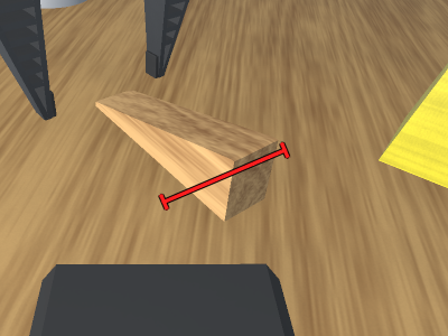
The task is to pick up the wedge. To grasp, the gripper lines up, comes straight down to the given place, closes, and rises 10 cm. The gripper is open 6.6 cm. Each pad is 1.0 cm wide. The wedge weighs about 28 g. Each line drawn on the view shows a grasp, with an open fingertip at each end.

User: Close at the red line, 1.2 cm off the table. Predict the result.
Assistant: It's held firmly, and lifts cleanly.
